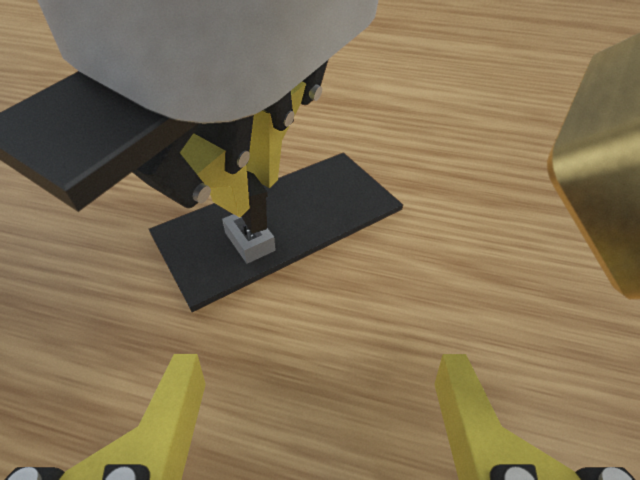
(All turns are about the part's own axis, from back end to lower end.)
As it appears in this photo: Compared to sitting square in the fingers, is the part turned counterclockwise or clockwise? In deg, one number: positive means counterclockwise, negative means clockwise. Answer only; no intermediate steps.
-29

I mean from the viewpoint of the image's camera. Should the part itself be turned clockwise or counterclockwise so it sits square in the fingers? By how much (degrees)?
29° counterclockwise

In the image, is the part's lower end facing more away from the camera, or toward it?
away

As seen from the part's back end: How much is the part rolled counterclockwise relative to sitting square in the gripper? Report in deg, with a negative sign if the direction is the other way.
-29

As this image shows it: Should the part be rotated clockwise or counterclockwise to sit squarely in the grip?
counterclockwise
